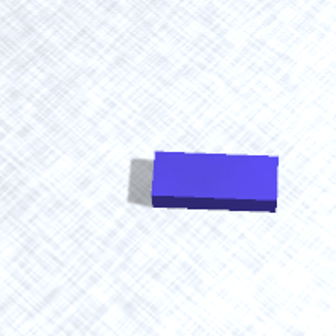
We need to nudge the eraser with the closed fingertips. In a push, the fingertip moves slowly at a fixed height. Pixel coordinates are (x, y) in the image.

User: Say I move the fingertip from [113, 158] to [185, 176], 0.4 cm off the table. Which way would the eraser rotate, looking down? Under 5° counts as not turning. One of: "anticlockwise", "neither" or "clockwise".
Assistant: neither
